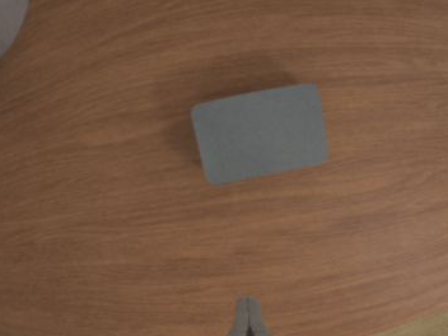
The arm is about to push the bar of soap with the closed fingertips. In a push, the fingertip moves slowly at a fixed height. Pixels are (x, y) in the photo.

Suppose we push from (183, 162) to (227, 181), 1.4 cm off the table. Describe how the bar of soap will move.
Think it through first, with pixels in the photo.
In the photo, it goes mostly right.
The center of mass is at (260, 131).
The push's line passes below the center of mass.
Pushing right, below the center of mass, turns it counterclockwise.
Answer: It slides, and turns counterclockwise by about 20° (seen from above).
